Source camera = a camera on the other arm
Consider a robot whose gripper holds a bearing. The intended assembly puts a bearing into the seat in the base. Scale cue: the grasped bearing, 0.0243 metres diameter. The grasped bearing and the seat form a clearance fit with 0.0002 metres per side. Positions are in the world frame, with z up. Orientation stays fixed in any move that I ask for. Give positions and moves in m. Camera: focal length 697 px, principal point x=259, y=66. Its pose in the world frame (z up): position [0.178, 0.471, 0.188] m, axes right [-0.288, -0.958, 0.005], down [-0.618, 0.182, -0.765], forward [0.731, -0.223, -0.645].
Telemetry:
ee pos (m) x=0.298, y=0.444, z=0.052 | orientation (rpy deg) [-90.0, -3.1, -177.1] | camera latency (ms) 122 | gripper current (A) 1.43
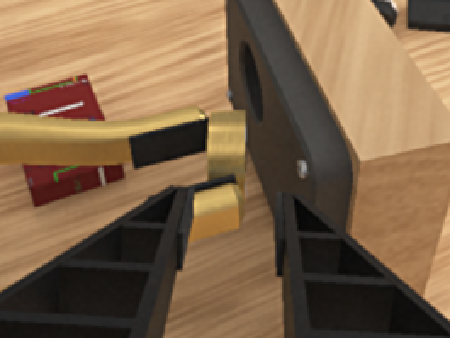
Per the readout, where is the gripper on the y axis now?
0.444
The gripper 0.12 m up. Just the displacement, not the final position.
x=0.000, y=0.000, z=0.120
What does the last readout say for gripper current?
1.43 A
